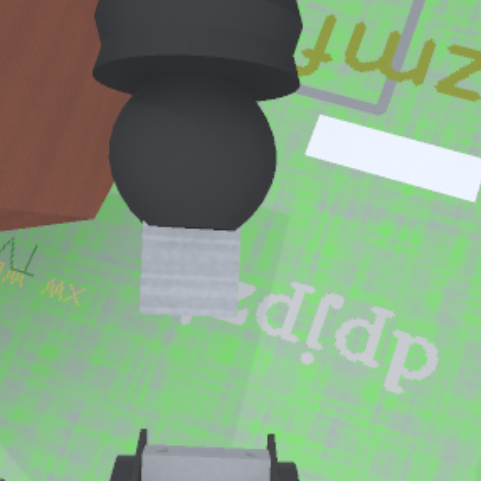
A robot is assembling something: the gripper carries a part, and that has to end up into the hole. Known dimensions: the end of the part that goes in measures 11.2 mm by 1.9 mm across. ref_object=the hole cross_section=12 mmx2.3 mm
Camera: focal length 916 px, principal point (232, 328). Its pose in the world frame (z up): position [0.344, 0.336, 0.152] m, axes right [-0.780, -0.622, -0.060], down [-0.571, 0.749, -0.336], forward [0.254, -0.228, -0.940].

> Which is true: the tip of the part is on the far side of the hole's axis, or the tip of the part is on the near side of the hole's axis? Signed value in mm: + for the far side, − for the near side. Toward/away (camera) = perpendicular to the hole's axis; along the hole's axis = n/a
-1.4

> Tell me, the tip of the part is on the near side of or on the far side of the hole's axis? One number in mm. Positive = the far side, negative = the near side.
-1.4

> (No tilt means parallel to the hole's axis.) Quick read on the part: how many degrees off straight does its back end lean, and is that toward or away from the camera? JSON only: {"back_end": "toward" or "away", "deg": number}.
{"back_end": "away", "deg": 4}

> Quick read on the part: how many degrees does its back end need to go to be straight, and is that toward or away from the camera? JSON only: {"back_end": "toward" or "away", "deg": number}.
{"back_end": "toward", "deg": 4}

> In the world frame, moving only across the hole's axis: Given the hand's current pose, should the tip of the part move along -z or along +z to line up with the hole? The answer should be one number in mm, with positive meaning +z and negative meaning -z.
-1.6

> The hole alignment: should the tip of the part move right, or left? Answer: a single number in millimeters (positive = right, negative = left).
2.9

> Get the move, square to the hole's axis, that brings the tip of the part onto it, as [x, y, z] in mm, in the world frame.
[-1.9, -2.2, -1.6]

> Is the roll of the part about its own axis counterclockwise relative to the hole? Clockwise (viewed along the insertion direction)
Yes

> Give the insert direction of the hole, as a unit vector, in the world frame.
[-0.50, 0.75, -0.43]

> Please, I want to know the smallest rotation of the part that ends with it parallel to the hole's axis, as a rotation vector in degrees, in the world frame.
[-3, -2, -1]

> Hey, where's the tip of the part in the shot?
(187, 315)

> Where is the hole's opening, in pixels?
(206, 452)

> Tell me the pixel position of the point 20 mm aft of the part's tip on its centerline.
(194, 137)

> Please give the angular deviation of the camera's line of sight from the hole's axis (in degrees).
76

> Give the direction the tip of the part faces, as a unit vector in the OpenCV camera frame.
[-0.04, 1.00, 0.04]

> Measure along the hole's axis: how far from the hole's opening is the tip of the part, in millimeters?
16.0 mm

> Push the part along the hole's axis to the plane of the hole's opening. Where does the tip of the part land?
(181, 453)

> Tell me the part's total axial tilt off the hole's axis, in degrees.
4
